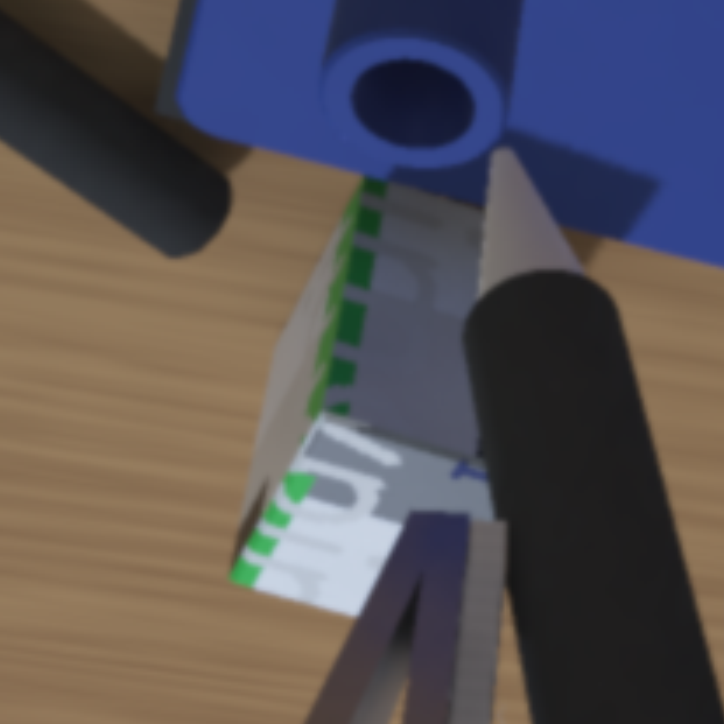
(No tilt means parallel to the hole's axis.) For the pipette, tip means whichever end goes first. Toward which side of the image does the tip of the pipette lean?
Left
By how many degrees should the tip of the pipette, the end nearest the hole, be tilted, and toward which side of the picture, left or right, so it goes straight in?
11° to the right
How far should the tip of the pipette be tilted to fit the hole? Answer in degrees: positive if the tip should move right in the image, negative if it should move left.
+11°
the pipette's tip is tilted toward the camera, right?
no
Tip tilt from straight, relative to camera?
12° away from the camera.
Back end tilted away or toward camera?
toward
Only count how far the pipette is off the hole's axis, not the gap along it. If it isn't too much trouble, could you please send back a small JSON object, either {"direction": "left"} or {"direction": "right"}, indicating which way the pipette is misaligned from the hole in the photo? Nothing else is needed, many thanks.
{"direction": "right"}
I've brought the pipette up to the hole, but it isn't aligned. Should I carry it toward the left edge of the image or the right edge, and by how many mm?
The left edge, 6 mm
